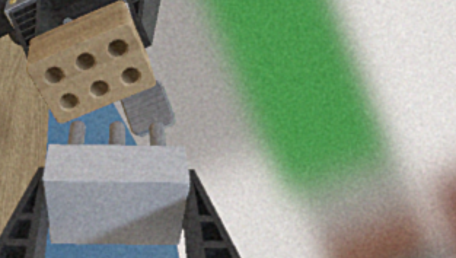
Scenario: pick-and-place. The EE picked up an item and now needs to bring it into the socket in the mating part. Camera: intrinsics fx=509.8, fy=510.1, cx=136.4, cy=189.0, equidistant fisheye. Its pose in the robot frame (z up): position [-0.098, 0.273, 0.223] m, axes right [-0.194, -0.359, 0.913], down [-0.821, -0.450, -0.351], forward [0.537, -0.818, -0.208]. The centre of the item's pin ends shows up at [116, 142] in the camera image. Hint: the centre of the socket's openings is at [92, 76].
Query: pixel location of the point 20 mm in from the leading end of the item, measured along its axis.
[116, 187]

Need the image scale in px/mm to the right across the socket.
2.9

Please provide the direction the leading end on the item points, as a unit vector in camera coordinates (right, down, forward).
[-0.02, -0.70, 0.72]

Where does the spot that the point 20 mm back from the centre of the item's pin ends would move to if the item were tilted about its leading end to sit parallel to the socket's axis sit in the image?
[123, 184]

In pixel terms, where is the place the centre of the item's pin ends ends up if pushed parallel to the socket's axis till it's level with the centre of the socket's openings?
[109, 93]

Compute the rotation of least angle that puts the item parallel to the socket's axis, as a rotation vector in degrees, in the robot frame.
[2, 6, 0]

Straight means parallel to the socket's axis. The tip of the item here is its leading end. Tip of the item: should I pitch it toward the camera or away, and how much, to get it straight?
Away, 1.9°

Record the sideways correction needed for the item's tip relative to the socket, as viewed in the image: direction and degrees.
Left, 5.9°

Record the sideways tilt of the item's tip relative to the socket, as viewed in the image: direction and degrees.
Right, 5.9°

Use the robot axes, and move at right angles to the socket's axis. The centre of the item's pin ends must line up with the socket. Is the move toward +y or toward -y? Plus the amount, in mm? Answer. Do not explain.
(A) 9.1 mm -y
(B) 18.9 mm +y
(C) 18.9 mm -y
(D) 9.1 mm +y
D

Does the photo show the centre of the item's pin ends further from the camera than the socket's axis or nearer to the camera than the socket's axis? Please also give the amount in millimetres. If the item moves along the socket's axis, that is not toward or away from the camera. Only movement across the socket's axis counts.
further, 8.1 mm

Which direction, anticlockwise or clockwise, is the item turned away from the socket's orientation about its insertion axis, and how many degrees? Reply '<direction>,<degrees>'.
clockwise,23.4

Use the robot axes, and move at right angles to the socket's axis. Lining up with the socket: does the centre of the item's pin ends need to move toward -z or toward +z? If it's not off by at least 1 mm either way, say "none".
-z

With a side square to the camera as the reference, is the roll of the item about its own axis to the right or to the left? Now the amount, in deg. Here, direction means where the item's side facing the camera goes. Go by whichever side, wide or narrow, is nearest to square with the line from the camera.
0.0°

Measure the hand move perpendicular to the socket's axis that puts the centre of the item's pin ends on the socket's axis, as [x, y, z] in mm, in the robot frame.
[2.4, 9.1, -2.2]

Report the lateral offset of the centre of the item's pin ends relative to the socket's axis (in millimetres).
9.7 mm
